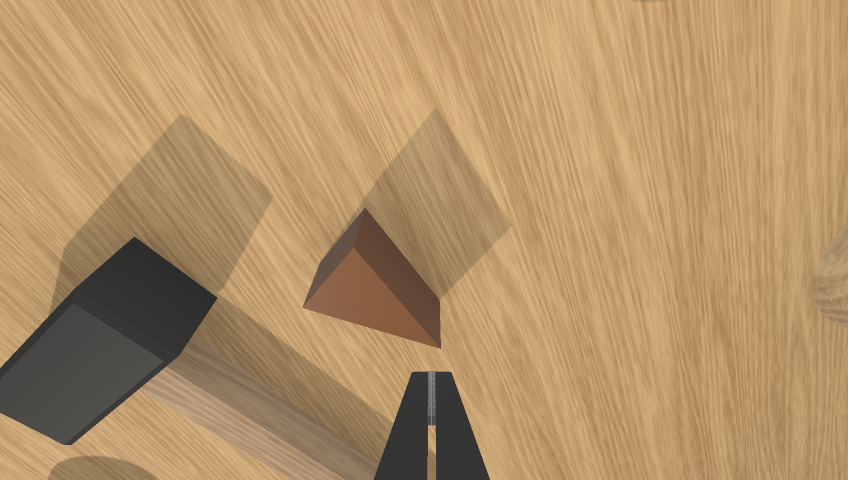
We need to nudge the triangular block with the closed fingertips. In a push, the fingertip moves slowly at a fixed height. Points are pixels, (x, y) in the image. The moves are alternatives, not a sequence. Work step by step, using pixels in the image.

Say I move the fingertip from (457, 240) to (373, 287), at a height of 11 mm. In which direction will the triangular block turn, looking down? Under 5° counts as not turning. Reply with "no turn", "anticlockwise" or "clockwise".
Center of mass: (372, 279)
Looking along the push, its line passes 6 mm left of the center of mass.
Pushing on the left turns it clockwise.
Answer: clockwise

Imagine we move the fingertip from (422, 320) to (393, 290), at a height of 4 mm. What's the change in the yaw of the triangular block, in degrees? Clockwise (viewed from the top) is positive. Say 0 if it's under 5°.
Center of mass: (372, 279)
Looking along the push, its line passes 2 mm left of the center of mass.
The fingertip meets that side 58° from head-on, so it slides along it, and the force ends up right of the center of mass.
That turns it counterclockwise.
Answer: -19

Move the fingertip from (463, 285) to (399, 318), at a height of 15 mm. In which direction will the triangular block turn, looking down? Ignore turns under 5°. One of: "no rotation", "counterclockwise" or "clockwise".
Center of mass: (372, 279)
Looking along the push, its line passes 23 mm left of the center of mass.
Pushing on the left turns it clockwise.
Answer: clockwise
